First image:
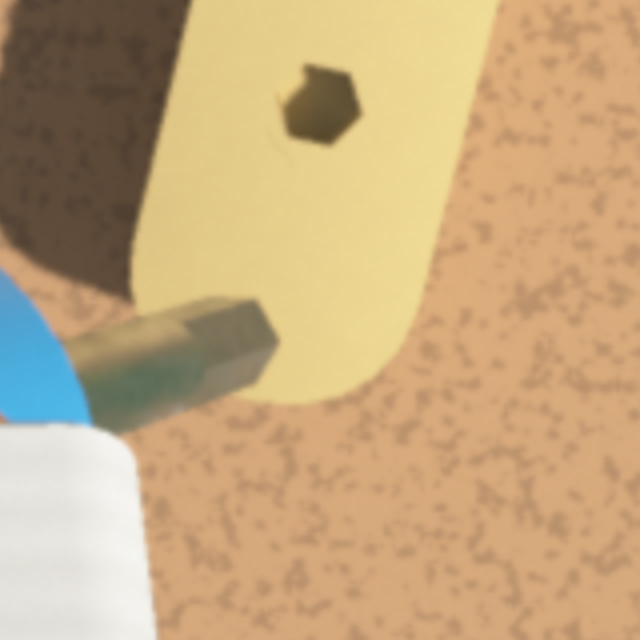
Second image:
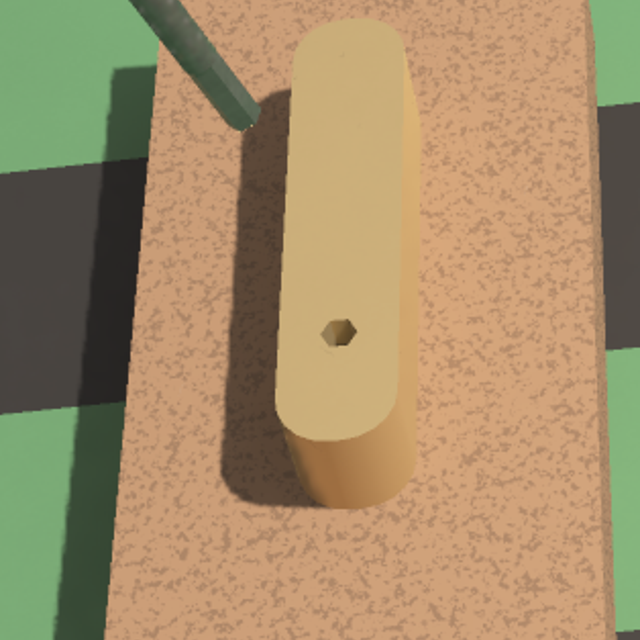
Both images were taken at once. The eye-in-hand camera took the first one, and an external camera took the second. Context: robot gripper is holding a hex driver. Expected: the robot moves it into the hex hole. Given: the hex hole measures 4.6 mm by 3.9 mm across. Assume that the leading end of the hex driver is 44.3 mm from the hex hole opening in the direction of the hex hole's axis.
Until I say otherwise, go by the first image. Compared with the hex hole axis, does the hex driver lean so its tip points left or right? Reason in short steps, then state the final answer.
Tip at (234, 339)
20 mm back along its center line: (60, 399)
If it were straight, that would be at (219, 441)
The difference has a component of 161.7 px left
At about 28.75 px/mm, that's 161.7 / 28.75 = 5.6 mm
Its back end leans asin(5.6 / 20) = 16° that way, so its tip points right
So: Right

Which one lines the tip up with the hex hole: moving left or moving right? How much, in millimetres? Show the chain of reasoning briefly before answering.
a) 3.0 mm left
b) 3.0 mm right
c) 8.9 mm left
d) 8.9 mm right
Tip at (234, 339), hex hole at (318, 105)
Gap along the axis ≈ 44.3 mm
Pushed straight in, it lands at (256, 185)
Its miss has a component of 59.1 px left
Scale that way ≈ 19.99 px/mm
Offset = 59.1 / 19.99 = 3.0 mm
So: b

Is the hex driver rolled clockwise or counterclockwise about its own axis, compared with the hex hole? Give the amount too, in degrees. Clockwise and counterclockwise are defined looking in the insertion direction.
14° counterclockwise

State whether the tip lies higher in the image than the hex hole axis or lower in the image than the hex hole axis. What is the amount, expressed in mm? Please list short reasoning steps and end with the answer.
Tip at (234, 339), hex hole at (318, 105)
Gap along the axis ≈ 44.3 mm
Pushed straight in, it lands at (256, 185)
Its miss has a component of 82.6 px down in the image
Scale that way ≈ 19.35 px/mm
Offset = 82.6 / 19.35 = 4.3 mm
So: 4.3 mm lower

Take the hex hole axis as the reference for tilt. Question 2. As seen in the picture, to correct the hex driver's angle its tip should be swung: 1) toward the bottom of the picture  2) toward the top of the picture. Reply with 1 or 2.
2
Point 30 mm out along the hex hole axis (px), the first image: (316, 187)
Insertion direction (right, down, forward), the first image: [0.24, -0.19, 0.95]
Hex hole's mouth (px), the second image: (338, 332)
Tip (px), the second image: (245, 118)
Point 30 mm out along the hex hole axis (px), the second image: (292, 170)
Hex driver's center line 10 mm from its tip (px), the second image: (200, 59)
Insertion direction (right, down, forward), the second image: [0.11, 0.58, 0.81]
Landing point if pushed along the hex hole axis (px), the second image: (320, 366)

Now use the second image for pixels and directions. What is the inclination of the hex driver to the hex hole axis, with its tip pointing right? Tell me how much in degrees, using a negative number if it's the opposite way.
16

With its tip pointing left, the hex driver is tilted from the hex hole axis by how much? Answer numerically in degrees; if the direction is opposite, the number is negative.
-16
